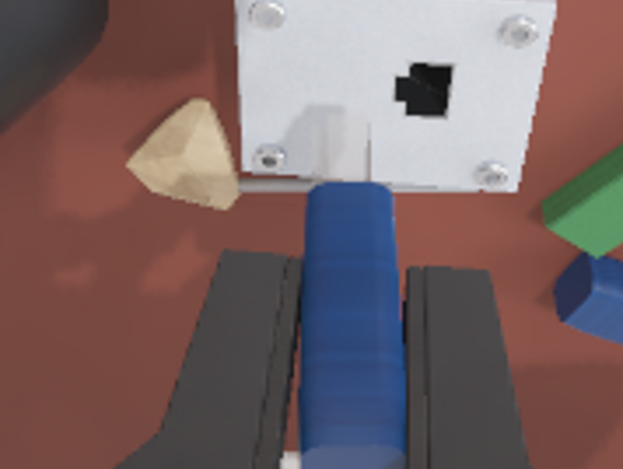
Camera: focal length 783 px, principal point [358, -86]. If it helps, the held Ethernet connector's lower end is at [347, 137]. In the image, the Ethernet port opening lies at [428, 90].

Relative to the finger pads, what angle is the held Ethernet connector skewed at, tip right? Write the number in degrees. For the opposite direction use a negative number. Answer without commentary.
-5
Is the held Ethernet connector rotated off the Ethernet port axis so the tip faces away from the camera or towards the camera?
Towards
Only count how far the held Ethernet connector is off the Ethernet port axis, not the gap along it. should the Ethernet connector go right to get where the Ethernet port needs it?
yes
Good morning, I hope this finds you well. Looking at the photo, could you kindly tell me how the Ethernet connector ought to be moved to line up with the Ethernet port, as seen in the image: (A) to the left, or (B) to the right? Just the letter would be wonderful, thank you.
B
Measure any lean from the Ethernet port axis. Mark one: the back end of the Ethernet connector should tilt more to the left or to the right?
left
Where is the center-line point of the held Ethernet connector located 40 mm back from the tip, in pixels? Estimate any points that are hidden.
[350, 398]
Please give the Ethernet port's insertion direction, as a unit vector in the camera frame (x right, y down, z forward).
[0.06, -0.50, 0.86]
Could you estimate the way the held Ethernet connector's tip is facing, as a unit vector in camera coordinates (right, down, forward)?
[-0.02, -0.56, 0.83]
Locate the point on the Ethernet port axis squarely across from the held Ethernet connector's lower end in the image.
[430, 133]
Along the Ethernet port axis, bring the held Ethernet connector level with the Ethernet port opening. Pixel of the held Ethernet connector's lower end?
[351, 94]
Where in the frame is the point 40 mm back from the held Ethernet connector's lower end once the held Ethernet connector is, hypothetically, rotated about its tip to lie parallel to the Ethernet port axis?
[324, 385]
